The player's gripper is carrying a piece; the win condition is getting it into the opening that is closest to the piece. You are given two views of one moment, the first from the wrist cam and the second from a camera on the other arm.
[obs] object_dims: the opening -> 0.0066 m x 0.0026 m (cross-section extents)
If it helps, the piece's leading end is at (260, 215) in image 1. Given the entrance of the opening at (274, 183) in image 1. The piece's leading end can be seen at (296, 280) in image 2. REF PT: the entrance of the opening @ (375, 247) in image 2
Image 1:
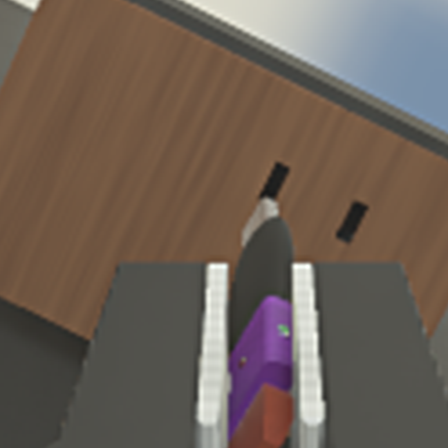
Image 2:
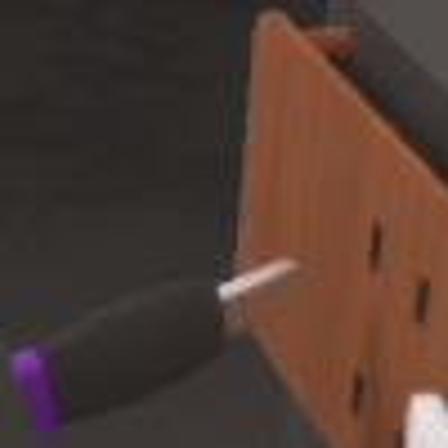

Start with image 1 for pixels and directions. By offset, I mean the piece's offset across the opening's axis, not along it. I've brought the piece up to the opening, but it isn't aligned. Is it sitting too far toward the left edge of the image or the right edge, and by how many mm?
The left edge, 1.4 mm

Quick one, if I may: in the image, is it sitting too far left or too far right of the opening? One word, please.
left

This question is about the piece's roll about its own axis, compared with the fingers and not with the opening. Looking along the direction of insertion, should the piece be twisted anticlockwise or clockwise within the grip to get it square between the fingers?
anticlockwise

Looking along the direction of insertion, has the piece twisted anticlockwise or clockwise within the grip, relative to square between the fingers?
clockwise

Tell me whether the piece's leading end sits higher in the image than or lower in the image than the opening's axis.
Lower

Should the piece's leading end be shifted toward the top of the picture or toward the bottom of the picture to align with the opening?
Up

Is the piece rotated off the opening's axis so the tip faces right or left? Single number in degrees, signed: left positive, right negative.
+4

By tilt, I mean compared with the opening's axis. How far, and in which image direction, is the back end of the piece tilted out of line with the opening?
4° to the right

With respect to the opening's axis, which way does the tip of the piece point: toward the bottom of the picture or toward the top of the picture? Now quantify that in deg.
Up, 14°

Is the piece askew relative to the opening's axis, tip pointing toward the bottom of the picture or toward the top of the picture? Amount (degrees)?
Up, 14°
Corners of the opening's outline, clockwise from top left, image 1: (276, 160), (291, 168), (272, 207), (256, 199)
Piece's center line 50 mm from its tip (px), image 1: (260, 411)
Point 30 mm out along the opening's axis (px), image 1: (261, 223)
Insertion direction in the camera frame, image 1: [0.07, -0.21, 0.98]
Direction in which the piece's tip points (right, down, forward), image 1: [0.00, -0.43, 0.90]
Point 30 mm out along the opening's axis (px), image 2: (140, 281)
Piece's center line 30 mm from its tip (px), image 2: (77, 375)
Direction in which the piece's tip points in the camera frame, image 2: [0.89, -0.38, 0.24]
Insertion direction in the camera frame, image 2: [0.97, -0.15, 0.22]
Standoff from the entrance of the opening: 10.0 mm
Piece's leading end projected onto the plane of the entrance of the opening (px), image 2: (372, 269)
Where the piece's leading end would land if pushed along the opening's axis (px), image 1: (264, 202)

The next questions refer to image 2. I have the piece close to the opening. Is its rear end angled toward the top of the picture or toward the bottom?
Bottom

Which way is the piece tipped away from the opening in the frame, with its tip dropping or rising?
rising

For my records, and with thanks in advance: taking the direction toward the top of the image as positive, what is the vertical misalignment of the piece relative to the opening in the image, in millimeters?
-2.6 mm

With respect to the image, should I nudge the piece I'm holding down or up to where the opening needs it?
up
